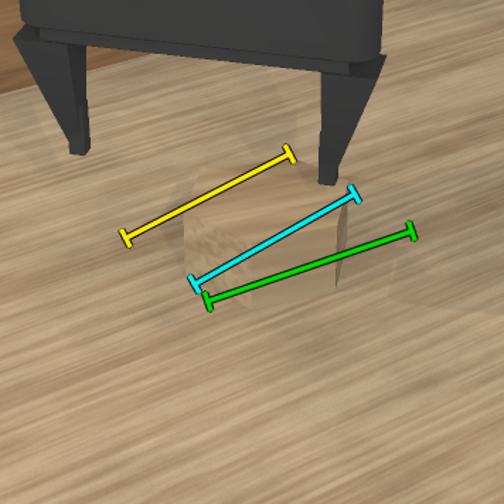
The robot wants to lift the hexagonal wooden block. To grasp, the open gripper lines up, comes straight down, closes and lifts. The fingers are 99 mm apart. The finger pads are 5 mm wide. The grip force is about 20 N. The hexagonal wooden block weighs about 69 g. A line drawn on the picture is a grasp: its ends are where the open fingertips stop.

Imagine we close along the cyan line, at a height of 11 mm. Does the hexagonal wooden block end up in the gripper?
Yes.
